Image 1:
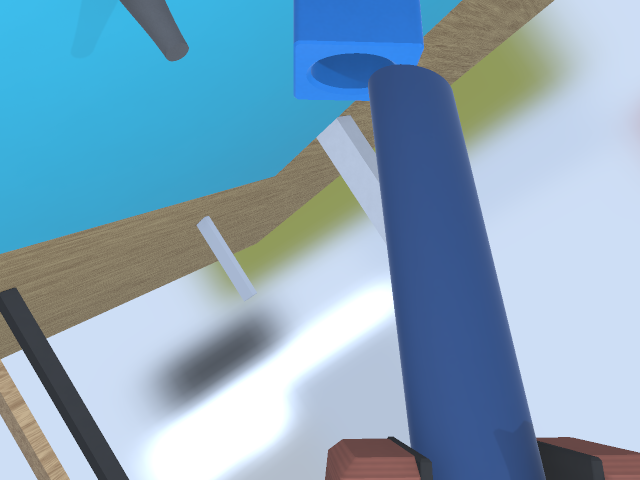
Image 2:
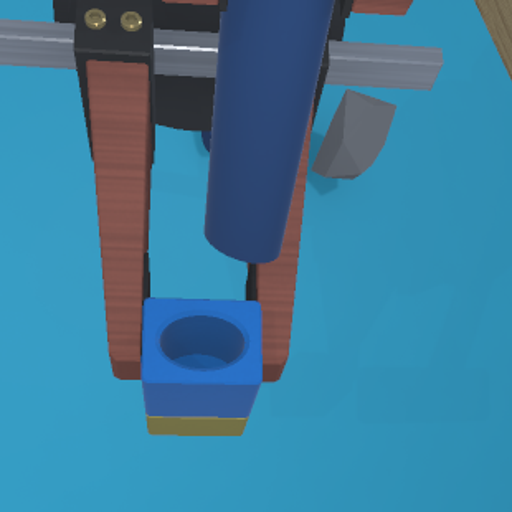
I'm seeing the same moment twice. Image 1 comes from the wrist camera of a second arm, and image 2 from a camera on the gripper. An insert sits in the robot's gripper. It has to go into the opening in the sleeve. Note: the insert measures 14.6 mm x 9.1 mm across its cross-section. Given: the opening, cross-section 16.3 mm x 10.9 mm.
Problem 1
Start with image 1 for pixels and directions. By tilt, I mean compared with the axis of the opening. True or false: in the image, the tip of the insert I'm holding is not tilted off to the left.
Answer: False
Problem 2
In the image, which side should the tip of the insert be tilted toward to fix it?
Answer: Right
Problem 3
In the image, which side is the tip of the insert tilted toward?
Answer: Left
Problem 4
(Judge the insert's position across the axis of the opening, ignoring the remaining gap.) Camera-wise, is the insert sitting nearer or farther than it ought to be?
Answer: nearer
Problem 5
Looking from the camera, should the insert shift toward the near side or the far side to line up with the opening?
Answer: Far side
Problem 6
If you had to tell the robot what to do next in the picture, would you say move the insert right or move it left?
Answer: I'd say move it left.
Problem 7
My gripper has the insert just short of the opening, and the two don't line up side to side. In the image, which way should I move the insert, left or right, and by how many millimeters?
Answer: Left, 9 mm
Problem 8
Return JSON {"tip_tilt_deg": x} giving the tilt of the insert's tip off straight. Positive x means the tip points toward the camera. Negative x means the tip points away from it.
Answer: {"tip_tilt_deg": -12}
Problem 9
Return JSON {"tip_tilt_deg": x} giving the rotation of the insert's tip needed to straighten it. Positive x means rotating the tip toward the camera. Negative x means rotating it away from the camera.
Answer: {"tip_tilt_deg": 12}
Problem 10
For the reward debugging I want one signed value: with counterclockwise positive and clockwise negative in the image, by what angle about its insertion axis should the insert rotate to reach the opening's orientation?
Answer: 25°
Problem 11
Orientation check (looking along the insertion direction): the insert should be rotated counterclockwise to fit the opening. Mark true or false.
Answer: True
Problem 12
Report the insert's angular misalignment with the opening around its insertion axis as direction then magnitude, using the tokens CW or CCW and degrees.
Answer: CW 25
